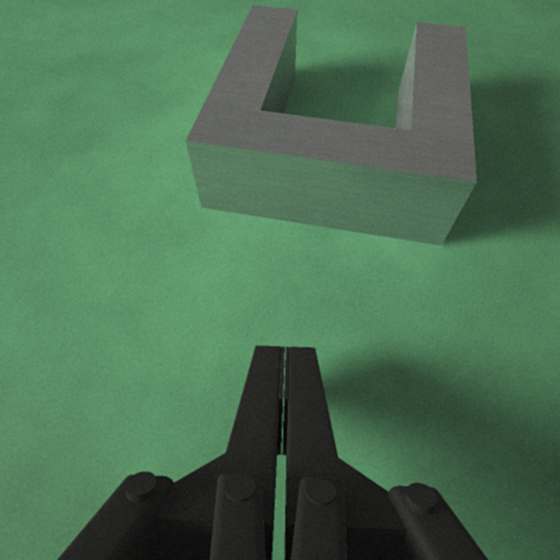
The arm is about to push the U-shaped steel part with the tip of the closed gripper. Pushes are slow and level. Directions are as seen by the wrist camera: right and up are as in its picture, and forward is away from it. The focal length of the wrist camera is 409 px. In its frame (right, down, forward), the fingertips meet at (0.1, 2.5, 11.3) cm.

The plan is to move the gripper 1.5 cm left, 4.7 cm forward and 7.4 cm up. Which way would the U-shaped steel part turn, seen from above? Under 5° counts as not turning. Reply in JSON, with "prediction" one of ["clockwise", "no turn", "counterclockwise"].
{"prediction": "clockwise"}

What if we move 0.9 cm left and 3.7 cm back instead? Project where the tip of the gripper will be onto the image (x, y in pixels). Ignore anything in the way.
(237, 416)

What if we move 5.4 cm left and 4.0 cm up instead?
(87, 225)

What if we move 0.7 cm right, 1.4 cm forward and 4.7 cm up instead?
(305, 209)

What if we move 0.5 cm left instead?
(266, 371)
